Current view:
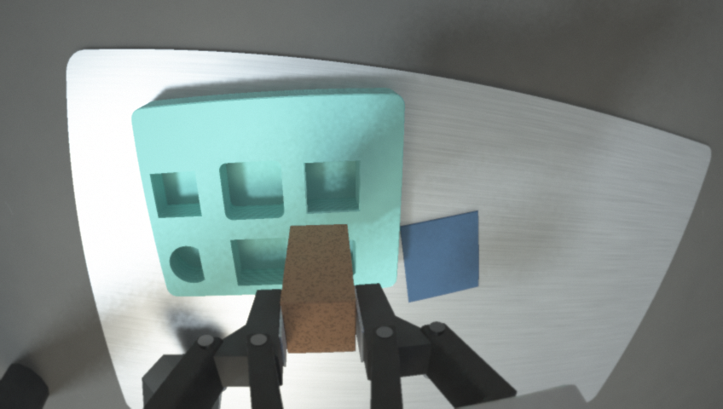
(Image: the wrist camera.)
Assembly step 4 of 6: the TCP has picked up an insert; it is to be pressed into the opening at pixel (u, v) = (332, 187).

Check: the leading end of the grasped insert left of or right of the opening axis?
left

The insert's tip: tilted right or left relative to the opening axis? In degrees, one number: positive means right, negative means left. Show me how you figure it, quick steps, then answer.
Tip at x=319, y=248
30 mm back along its center line: x=319, y=295
If it were straight, that would be at x=323, y=293
The difference has a component of 3.8 px left
At about 2.96 px/mm, that's 3.8 / 2.96 = 1.3 mm
Its back end leans asin(1.3 / 30) = 2° that way, so its tip points right
Answer: 2

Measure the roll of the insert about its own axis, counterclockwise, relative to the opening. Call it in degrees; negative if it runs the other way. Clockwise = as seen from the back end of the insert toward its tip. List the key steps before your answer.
Across its tip, its midline runs from x=293, y=249 to x=346, y=247
Matched to the opening, that would run from x=293, y=249 to x=346, y=247
So it's rolled about 0°
Answer: 0

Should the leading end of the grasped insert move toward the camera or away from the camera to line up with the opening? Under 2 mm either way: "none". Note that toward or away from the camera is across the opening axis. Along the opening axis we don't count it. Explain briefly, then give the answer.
Tip at x=319, y=248, opening at x=332, y=187
Gap along the axis ≈ 23.3 mm
Pushed straight in, it lands at x=318, y=222
Its miss has a component of 32.9 px away from the camera
Scale that way ≈ 2.07 px/mm
Offset = 32.9 / 2.07 = 15.9 mm
Answer: toward

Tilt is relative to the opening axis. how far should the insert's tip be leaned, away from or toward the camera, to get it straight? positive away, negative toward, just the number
+2°
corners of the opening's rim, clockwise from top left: x=305, y=163, x=359, y=161, x=359, y=210, x=307, y=212
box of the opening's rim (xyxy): [305, 161, 359, 212]
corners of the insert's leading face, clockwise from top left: x=291, y=226, x=346, y=224, x=346, y=269, x=295, y=270
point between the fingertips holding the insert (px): x=319, y=302
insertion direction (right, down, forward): [-0.12, -0.41, 0.90]
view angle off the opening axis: 22 deg
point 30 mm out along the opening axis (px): x=337, y=217
